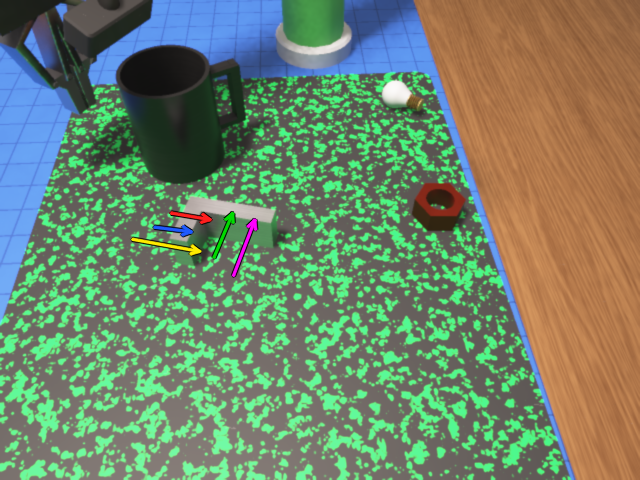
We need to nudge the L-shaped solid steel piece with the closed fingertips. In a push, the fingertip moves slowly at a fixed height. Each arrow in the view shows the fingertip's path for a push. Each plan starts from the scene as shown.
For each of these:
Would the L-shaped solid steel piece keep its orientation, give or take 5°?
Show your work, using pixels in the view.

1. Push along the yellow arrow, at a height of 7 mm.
Center of mass: [219, 226]
Path: [132, 239] to [199, 251]
Looking along the push, its line passes 21 mm right of the center of mass.
Pushing on the right turns it counterclockwise.
Answer: No.

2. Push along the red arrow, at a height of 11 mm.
Center of mass: [219, 226]
Path: [171, 213] to [209, 219]
Looking along the push, its line passes 10 mm left of the center of mass.
Pushing on the left turns it clockwise.
Answer: No.
